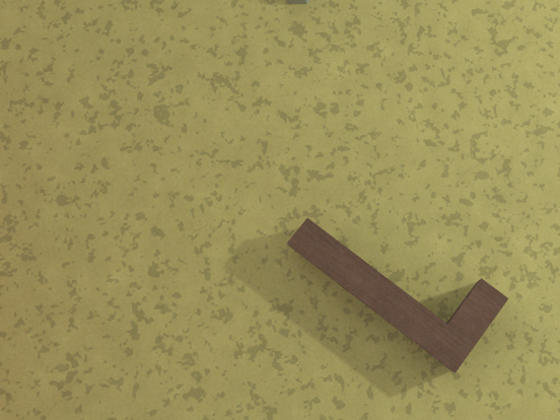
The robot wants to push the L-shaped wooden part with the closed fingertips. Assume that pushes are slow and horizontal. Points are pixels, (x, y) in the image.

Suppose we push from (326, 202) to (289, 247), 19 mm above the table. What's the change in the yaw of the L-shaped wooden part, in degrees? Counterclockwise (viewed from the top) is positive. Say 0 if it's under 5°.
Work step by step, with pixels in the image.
In the image, it goes mostly down.
The center of mass is at (400, 298).
The push's line passes left of the center of mass.
Pushing down, left of the center of mass, turns it counterclockwise.
Answer: 16
